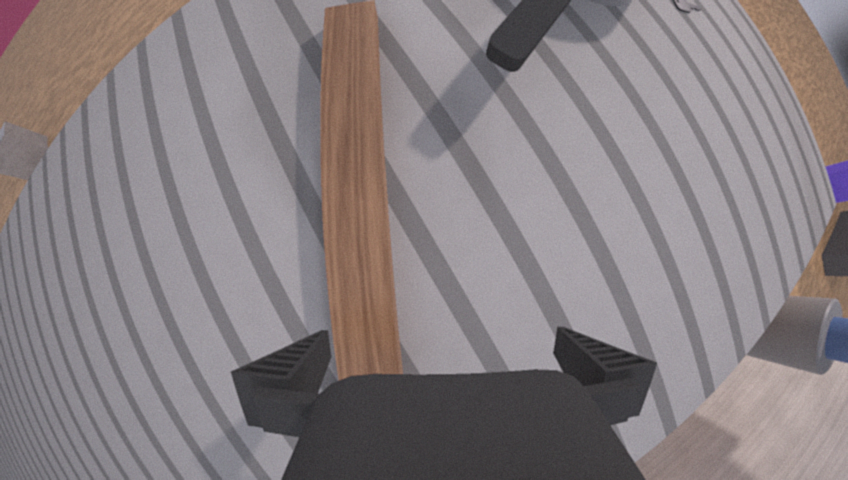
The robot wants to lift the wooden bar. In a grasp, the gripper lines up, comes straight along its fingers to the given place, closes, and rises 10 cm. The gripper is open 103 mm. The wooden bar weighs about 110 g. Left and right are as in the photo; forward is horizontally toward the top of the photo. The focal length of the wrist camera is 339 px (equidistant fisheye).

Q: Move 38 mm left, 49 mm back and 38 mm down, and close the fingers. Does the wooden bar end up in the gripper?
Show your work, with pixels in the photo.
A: Open fingertips: (292, 401) and (463, 408)
Their height above the table: 8 mm
Way in: clear.
The fingers overlap it by 13 mm from their tips.
Width at the pads: 35 mm
Once gripped, the pads press on it head-on.
Weight: about 110 g
Center of mass: (355, 204)
The pads can hold that.
Answer: Yes.

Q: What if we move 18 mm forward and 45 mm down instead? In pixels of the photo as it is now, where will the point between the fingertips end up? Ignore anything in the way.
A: (440, 295)

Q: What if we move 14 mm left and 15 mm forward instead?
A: (413, 311)

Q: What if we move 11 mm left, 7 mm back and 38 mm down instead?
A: (421, 340)
